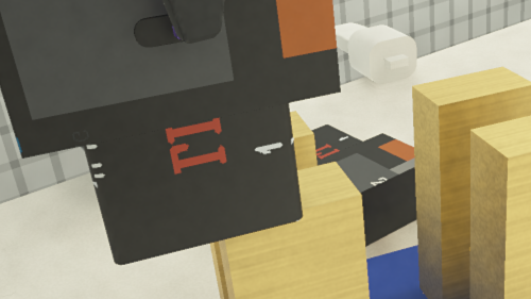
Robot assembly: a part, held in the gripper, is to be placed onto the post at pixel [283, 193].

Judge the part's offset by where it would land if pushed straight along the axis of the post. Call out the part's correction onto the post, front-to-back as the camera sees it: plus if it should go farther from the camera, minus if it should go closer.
+2.7 mm
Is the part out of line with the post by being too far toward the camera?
Yes
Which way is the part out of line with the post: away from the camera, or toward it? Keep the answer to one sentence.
It is out of line toward the camera.
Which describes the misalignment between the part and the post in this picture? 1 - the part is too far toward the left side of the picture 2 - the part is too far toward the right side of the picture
1
